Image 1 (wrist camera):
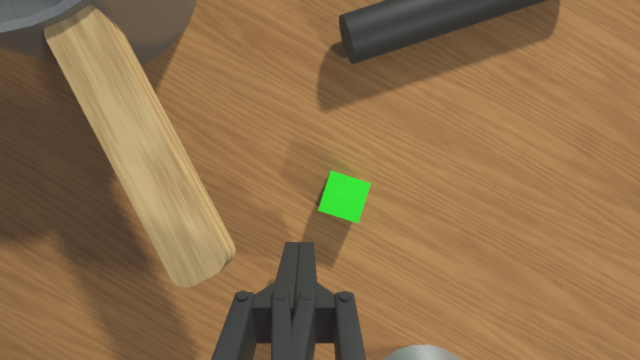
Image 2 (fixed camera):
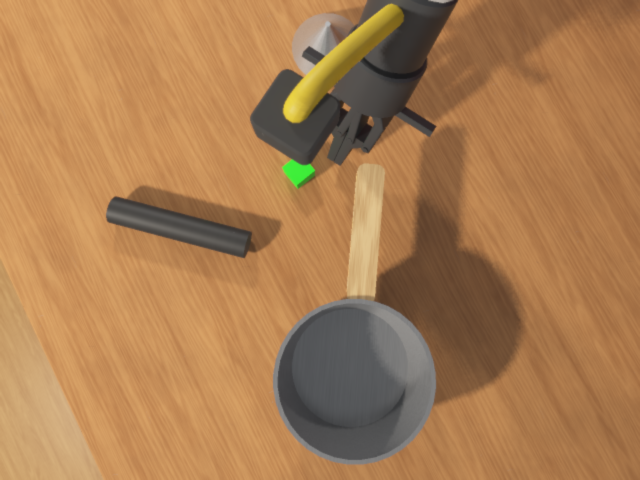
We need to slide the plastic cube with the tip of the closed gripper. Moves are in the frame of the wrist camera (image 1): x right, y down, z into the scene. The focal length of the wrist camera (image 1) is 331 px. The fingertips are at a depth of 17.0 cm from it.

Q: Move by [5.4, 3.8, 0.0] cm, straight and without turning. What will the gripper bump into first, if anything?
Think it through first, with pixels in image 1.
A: Path of the gripper's tip: [300, 258] to [404, 332]
Height above the table: 1.3 cm to 1.3 cm
Nothing is in the way.
Answer: Nothing

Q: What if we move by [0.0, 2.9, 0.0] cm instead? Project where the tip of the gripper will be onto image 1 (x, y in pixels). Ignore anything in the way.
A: [300, 314]

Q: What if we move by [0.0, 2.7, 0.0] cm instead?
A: [300, 310]

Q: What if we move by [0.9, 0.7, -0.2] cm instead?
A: [318, 273]

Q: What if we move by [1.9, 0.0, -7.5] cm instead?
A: [350, 319]

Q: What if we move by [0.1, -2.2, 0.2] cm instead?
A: [301, 214]
